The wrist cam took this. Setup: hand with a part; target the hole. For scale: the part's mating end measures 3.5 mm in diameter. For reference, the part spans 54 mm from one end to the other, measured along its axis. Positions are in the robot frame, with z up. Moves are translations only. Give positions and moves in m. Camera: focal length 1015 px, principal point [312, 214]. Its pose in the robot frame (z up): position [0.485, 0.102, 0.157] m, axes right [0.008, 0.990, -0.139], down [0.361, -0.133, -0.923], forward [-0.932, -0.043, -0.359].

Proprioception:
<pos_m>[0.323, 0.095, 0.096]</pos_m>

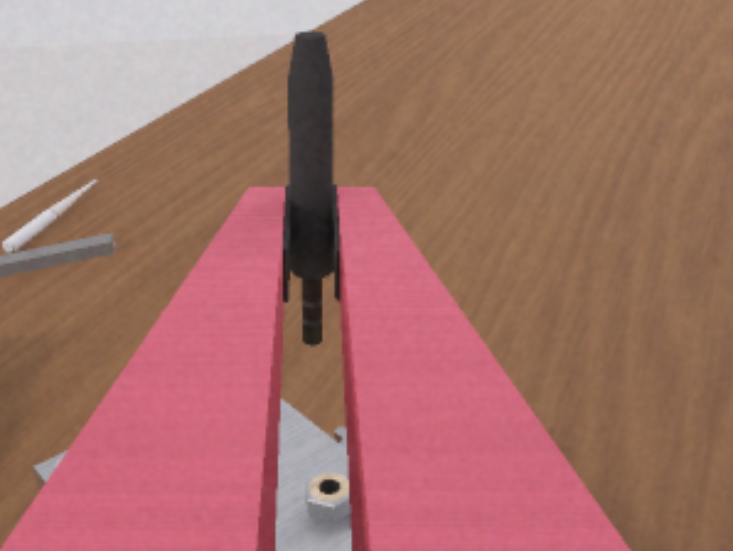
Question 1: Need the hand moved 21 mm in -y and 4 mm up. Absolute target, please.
[0.323, 0.074, 0.100]
